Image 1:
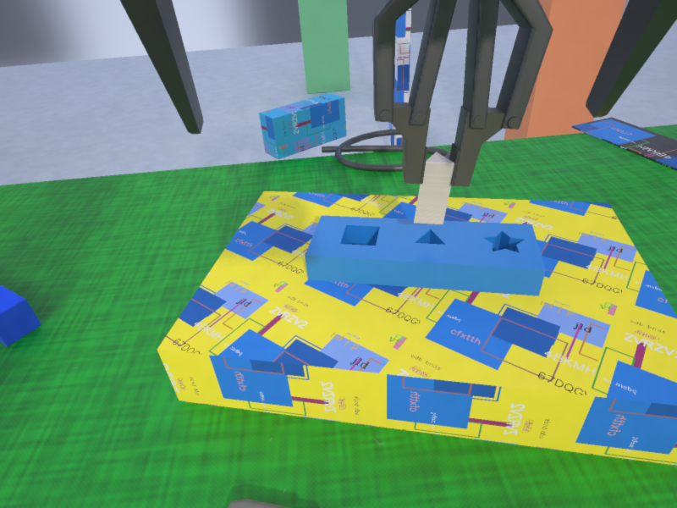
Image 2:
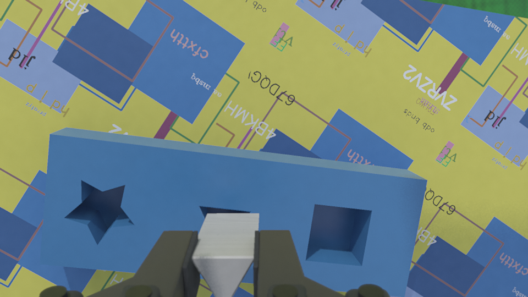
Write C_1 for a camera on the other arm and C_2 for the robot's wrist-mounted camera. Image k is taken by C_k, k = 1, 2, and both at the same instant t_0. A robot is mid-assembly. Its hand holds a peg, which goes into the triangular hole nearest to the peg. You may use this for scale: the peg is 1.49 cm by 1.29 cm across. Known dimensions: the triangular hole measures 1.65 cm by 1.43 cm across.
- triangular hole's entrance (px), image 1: [430, 238]
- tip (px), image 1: [427, 219]
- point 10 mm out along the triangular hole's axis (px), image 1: [431, 222]
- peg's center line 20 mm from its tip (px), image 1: [433, 185]
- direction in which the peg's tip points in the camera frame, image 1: [-0.04, 0.80, 0.60]
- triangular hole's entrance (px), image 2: [223, 223]
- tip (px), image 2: [233, 227]
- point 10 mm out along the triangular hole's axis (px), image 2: [223, 234]
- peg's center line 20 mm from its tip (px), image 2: [228, 252]
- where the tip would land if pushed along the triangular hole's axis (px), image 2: [231, 213]
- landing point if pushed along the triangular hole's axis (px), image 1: [425, 242]
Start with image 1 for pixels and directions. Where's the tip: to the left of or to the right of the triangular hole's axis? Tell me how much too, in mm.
2.2 mm left
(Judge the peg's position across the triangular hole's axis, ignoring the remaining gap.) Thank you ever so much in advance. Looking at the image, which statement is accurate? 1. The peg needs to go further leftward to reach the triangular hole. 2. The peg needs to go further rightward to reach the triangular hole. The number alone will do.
2
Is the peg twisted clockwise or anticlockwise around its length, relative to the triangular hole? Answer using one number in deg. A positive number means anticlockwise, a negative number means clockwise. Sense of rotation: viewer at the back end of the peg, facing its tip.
+9
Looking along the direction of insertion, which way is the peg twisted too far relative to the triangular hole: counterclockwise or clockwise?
counterclockwise
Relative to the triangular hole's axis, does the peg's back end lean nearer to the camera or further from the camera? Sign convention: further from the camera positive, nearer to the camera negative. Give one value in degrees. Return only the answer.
0
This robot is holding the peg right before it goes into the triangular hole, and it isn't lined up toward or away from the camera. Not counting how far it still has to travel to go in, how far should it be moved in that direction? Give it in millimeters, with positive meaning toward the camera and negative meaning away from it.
-3.7 mm
